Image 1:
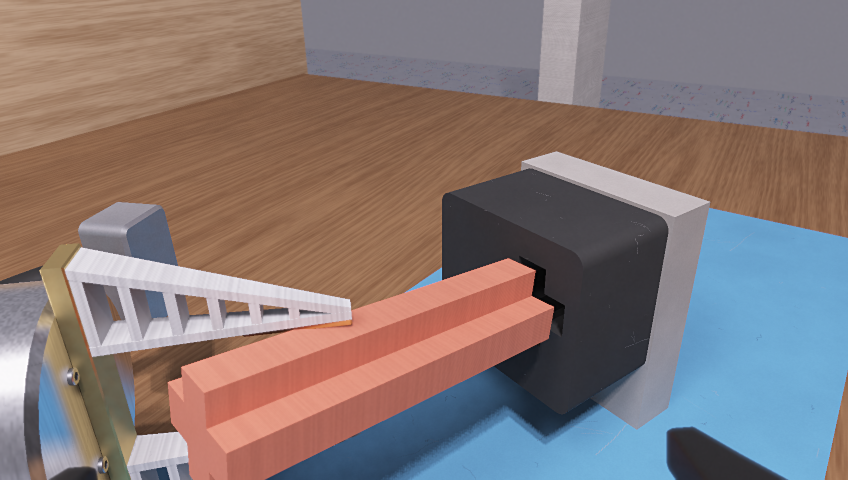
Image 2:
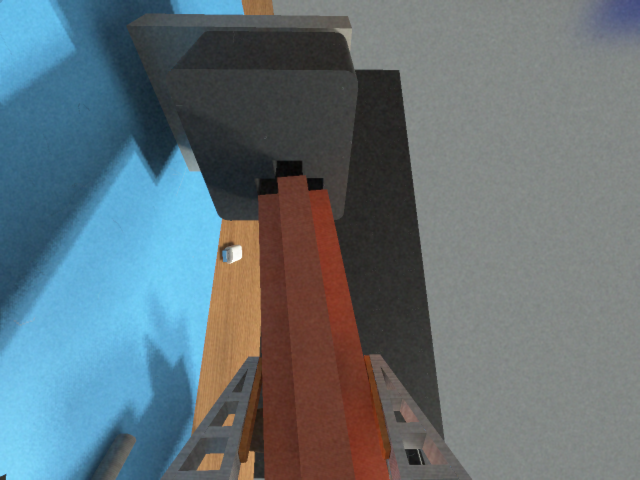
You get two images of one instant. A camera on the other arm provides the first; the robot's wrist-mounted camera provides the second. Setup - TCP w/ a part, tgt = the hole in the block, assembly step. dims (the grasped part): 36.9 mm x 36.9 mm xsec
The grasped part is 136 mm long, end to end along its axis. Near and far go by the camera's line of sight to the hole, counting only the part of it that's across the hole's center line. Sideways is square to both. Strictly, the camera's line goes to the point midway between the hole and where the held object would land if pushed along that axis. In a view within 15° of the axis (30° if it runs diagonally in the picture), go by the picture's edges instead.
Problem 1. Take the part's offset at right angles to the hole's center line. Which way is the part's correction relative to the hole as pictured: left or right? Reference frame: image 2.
Left

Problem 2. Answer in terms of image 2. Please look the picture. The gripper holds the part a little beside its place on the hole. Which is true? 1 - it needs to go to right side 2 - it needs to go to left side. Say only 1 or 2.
2

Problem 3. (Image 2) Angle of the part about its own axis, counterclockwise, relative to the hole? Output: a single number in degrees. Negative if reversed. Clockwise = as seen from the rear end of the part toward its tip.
0.0

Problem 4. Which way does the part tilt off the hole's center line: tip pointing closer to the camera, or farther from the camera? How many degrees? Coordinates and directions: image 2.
5.0° closer

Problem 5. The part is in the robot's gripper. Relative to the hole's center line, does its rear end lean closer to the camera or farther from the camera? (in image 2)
farther

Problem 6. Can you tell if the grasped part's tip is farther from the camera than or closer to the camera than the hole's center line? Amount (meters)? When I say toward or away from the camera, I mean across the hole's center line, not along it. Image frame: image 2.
0.0005 m farther
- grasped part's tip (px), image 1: [515, 304]
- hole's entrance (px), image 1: [529, 301]
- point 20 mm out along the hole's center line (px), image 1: [494, 317]
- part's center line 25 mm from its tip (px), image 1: [474, 321]
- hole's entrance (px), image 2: [289, 189]
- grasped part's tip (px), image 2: [293, 201]
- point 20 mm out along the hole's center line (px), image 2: [287, 213]
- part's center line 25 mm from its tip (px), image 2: [298, 238]
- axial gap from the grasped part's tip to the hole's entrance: 0.0093 m
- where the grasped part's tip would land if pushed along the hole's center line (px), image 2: [294, 190]
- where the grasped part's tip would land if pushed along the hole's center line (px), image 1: [531, 297]
